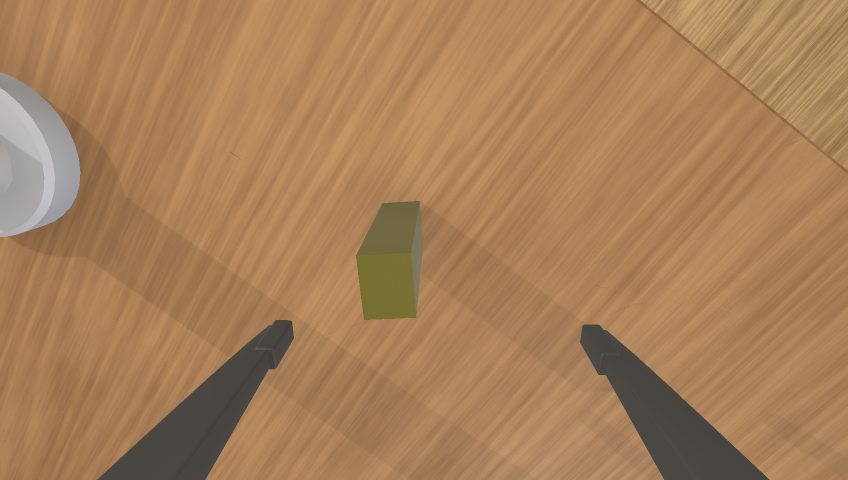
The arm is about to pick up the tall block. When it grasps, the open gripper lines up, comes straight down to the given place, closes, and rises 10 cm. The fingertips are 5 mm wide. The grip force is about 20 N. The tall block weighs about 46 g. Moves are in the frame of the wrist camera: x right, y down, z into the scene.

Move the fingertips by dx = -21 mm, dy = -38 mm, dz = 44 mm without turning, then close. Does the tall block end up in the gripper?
Yes
